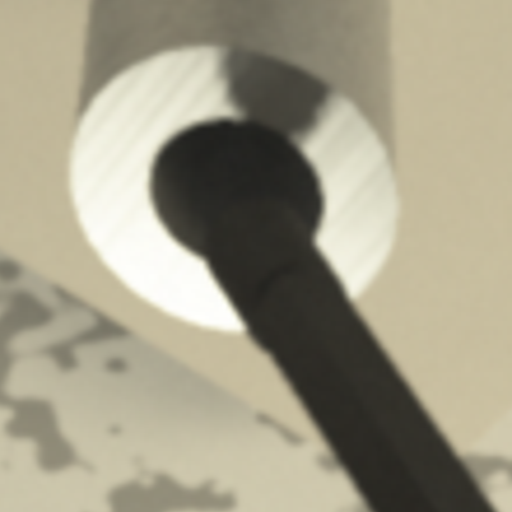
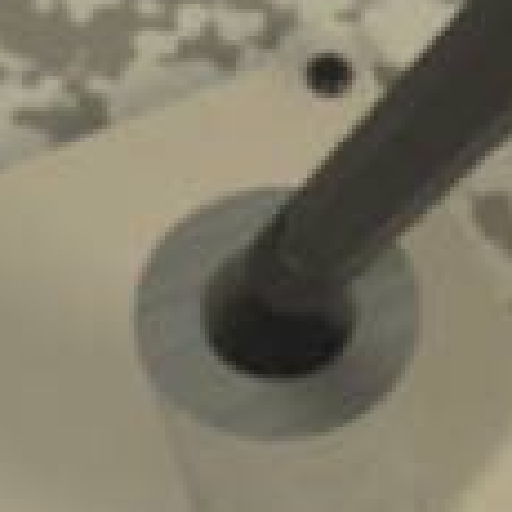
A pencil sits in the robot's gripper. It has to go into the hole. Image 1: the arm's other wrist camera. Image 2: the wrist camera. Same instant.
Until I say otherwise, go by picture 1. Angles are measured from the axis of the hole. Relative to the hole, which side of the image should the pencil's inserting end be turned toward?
Right
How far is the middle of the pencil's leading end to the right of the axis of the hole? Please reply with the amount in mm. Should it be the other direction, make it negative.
1.2
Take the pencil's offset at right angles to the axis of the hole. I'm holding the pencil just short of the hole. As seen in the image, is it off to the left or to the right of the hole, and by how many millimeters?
To the right, 1.2 mm
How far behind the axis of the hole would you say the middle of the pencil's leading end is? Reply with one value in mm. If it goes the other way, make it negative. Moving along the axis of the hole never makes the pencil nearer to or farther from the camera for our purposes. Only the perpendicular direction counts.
-1.1
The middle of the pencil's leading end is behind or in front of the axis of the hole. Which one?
in front
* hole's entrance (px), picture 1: (237, 196)
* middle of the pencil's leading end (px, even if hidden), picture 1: (251, 241)
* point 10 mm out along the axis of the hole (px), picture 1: (235, 266)
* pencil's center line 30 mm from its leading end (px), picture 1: (392, 453)
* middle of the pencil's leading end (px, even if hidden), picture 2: (291, 271)
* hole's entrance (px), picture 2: (279, 310)
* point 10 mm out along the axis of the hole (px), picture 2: (271, 264)
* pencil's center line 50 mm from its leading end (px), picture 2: (489, 71)
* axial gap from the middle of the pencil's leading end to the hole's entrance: 7.9 mm
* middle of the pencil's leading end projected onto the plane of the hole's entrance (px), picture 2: (296, 307)
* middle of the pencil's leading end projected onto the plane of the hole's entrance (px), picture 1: (252, 187)
